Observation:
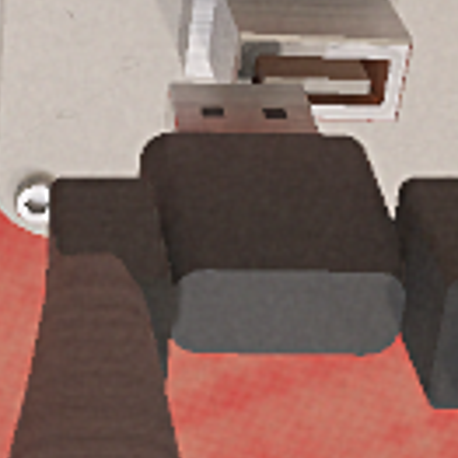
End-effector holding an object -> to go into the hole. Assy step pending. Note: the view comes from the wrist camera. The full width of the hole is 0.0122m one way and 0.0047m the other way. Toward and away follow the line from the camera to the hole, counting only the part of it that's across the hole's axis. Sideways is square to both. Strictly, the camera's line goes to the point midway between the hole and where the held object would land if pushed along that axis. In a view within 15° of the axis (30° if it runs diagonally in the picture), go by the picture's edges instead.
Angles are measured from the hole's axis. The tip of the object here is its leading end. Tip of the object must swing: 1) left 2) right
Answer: 1
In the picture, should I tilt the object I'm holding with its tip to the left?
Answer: Yes
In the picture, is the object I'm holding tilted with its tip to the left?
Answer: No
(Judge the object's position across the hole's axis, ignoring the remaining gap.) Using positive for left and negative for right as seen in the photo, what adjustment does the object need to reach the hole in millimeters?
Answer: -7.8 mm
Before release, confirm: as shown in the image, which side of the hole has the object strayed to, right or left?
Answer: Left
